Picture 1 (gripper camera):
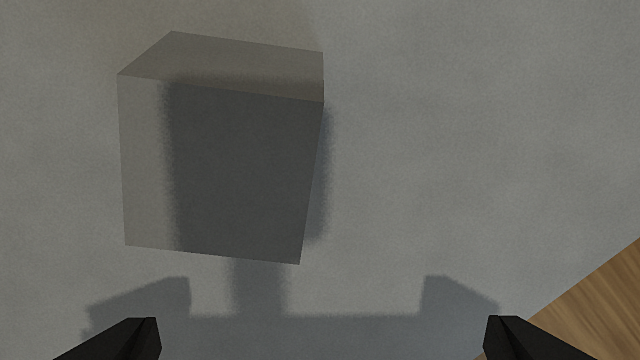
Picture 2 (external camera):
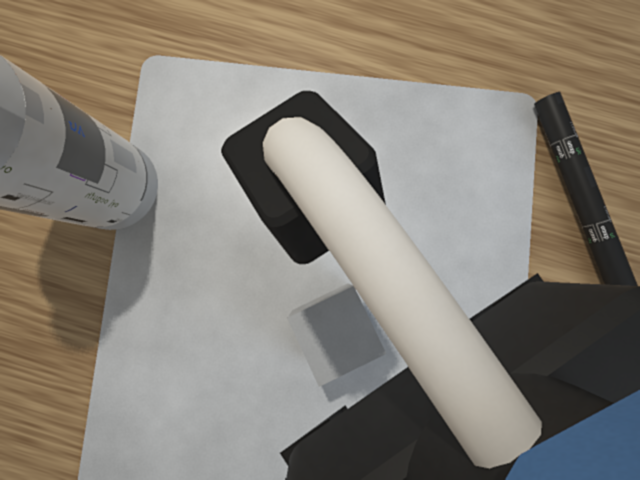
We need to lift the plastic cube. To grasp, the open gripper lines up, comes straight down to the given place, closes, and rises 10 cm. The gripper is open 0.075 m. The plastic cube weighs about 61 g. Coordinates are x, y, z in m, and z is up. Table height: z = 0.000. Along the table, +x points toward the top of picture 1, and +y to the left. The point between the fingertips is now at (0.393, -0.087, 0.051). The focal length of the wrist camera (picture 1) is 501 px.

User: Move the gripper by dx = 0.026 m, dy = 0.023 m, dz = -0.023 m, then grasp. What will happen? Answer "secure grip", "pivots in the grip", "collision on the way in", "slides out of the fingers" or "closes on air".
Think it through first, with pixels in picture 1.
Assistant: Open fingertips: (76, 184) and (380, 183)
Their height above the table: 0.028 m
Way in: clear.
The fingers overlap it by 0.013 m from their tips.
Width at the pads: 0.041 m
Once gripped, the pads press on it about 5° from head-on.
Weight: about 61 g
Center of mass: (231, 141), 0.008 m horizontally from the middle of where it's gripped
The pads can hold that.
Answer: secure grip

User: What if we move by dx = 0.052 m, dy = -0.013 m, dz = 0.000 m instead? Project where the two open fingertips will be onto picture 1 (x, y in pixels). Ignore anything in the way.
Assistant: (188, 120) and (601, 118)
